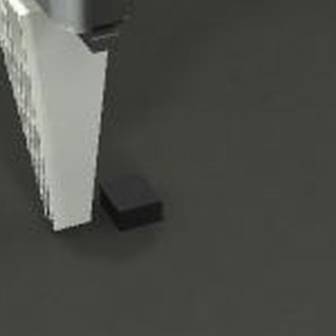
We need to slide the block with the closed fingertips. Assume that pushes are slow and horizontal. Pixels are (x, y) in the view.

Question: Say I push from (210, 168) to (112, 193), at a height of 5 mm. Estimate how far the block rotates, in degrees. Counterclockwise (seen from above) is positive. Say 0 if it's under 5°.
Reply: 58
